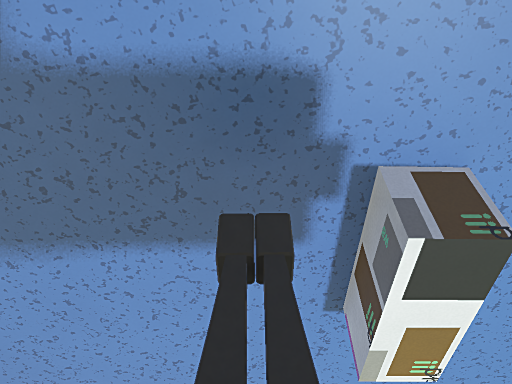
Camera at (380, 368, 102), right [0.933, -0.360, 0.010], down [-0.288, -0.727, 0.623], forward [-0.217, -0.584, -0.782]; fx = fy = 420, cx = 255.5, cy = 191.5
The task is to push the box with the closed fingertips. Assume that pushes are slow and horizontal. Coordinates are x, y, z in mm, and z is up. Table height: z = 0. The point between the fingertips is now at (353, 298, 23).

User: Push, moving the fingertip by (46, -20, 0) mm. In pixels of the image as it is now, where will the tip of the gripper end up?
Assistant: (442, 232)

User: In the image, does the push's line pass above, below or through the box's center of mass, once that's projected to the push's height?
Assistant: Above it

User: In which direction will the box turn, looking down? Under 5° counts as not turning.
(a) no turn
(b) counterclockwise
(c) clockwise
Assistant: c

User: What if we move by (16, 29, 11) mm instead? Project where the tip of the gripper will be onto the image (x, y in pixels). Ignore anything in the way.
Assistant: (278, 142)

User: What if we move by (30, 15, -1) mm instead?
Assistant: (352, 144)
